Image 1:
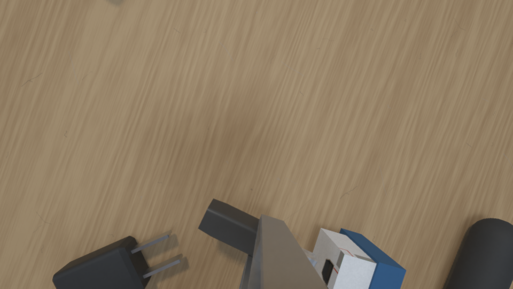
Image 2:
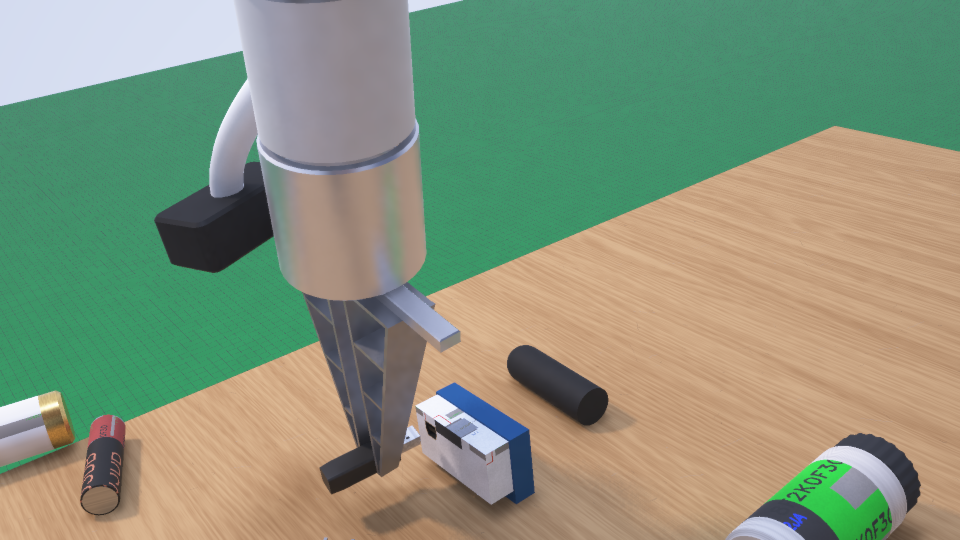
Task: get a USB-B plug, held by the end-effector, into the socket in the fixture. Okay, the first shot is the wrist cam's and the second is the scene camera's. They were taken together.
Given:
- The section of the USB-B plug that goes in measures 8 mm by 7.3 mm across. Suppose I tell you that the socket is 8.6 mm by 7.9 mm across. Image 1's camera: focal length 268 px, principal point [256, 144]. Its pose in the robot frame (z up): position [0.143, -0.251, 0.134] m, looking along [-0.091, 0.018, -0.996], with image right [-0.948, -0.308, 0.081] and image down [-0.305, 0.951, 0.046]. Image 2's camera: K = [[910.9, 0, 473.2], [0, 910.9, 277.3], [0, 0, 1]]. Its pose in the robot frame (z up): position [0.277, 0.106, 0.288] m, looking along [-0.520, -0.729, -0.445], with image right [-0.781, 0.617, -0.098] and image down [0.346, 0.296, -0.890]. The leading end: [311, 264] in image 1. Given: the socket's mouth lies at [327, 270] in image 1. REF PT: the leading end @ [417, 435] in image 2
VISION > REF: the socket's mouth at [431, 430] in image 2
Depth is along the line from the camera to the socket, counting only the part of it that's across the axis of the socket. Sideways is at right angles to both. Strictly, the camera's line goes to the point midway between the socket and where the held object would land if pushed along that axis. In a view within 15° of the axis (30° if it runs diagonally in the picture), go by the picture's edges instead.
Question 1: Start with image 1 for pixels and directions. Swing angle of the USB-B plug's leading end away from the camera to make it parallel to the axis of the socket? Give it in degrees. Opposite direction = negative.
1
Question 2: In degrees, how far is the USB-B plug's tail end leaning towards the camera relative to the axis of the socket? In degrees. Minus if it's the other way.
-1
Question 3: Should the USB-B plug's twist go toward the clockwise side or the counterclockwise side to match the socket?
counterclockwise
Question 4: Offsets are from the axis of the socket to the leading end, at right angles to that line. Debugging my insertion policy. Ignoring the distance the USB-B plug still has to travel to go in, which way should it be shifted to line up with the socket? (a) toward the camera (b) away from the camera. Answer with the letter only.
b
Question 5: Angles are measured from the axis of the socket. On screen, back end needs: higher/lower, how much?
Lower, 9°
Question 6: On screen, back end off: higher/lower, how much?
Higher, 9°
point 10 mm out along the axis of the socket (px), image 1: [304, 264]
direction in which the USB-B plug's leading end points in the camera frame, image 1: [0.90, 0.44, 0.02]
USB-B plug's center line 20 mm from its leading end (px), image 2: [380, 453]
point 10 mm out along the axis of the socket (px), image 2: [414, 439]
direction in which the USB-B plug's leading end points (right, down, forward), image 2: [0.85, -0.37, 0.38]
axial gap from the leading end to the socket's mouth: 7 mm
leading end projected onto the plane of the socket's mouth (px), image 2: [429, 428]
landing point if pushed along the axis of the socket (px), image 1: [328, 268]
